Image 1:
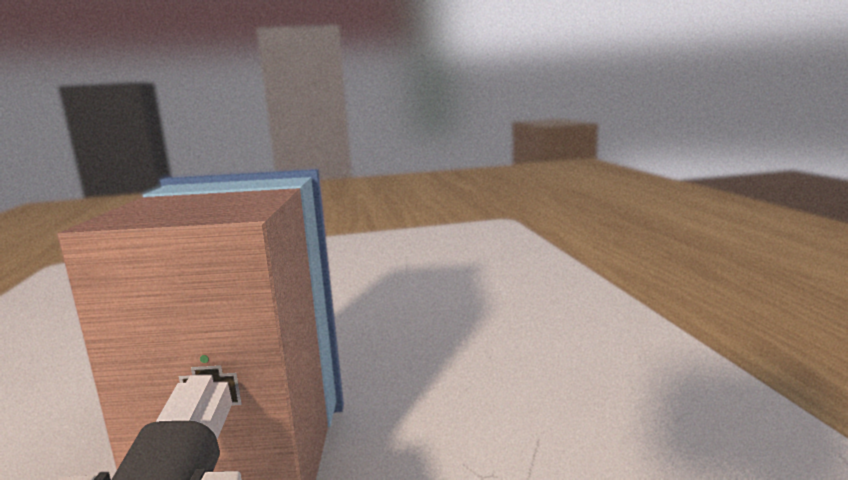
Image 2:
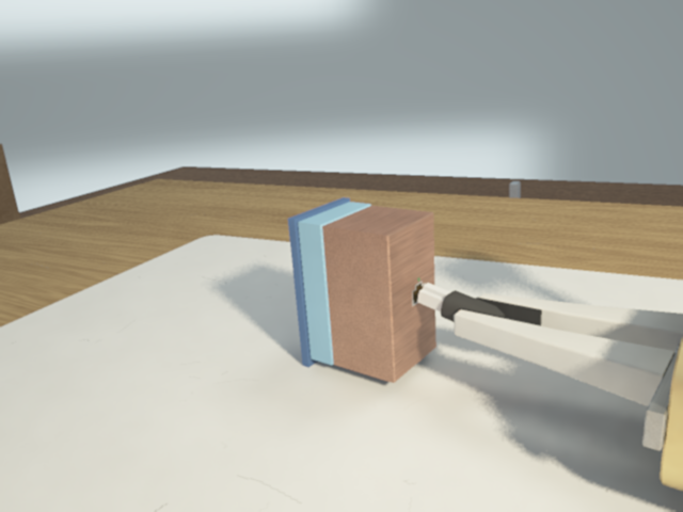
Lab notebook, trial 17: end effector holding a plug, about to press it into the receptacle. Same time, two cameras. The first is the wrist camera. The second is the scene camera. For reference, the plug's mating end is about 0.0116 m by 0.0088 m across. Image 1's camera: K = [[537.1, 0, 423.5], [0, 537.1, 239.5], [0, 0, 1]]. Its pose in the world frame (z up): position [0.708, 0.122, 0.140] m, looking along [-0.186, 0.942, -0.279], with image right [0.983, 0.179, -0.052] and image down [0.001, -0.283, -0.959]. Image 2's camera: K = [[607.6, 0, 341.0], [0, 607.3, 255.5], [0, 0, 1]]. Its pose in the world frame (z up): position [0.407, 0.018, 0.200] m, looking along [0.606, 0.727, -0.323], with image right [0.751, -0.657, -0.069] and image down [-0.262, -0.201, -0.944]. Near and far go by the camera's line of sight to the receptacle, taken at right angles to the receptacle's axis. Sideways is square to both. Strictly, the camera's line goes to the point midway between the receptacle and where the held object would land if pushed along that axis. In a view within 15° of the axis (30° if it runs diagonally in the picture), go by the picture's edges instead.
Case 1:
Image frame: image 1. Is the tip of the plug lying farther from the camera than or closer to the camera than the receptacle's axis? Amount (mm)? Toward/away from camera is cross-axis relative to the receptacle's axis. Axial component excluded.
1.0 mm closer
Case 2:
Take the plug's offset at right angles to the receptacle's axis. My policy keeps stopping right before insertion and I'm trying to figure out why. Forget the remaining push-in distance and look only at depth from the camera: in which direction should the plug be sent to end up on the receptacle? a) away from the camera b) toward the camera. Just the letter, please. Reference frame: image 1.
a
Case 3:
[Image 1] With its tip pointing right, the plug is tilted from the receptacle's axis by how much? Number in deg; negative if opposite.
-5
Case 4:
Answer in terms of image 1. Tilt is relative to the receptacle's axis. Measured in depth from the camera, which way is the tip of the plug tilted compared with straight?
Toward the camera
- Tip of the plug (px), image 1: [205, 392]
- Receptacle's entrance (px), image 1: [210, 390]
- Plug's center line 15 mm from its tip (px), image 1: [181, 442]
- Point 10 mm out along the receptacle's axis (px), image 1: [194, 414]
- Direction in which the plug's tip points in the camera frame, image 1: [-0.01, -0.45, 0.89]
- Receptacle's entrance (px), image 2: [418, 294]
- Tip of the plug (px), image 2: [423, 293]
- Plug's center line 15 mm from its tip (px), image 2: [448, 303]
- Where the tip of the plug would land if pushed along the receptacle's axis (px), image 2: [418, 292]
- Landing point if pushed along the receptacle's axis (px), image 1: [210, 386]
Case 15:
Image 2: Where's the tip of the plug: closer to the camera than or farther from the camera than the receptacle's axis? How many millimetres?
0.4 mm closer
